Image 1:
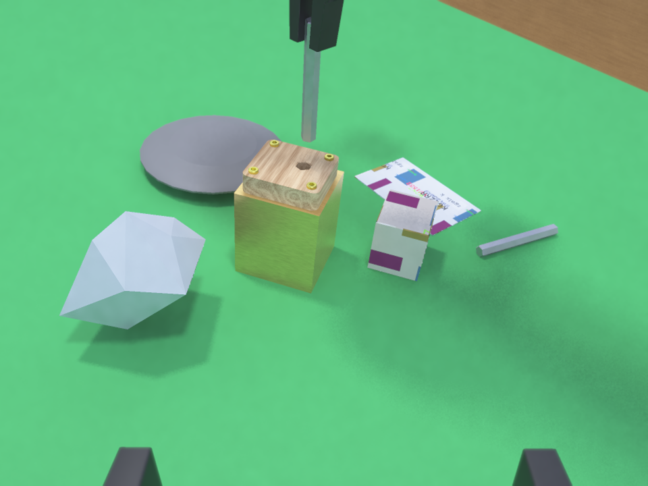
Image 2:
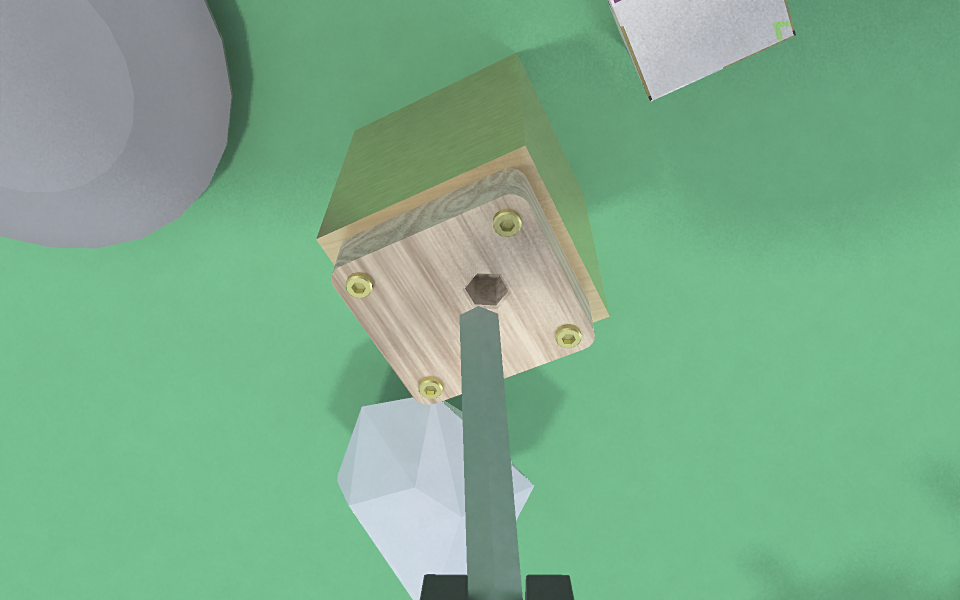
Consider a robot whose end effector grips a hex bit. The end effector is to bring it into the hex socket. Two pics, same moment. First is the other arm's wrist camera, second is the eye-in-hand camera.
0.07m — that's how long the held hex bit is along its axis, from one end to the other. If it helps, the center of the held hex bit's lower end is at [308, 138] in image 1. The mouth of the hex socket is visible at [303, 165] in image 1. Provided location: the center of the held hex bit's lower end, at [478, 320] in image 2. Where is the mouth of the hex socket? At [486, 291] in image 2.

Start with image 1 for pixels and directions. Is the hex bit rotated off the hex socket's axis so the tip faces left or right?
Right
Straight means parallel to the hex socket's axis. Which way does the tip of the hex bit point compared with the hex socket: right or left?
Right
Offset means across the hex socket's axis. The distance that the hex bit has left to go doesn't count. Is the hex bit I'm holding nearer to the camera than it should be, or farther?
It's farther than it should be.
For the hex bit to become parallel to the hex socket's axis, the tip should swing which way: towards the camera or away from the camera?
Towards
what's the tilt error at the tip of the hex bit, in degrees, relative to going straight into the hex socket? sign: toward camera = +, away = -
-6°
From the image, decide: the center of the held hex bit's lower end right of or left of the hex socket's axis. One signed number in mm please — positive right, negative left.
1
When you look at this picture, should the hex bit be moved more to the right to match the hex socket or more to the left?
left
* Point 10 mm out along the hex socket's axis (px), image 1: [304, 150]
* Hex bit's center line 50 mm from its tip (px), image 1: [312, 57]
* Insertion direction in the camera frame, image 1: [-0.09, 0.76, 0.65]
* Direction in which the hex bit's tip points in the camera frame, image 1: [-0.06, 0.69, 0.72]
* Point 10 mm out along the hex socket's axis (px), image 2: [486, 318]
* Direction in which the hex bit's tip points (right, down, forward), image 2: [-0.04, -0.65, 0.76]
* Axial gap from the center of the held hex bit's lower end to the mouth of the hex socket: 16 mm
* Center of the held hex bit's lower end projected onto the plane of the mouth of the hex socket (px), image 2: [479, 276]
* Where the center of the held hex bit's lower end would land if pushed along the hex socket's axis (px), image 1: [306, 162]
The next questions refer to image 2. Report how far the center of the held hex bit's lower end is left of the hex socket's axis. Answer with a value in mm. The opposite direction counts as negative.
2
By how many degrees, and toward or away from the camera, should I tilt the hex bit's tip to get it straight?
6 degrees, away from the camera.
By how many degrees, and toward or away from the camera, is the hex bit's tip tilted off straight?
6 degrees, toward the camera.
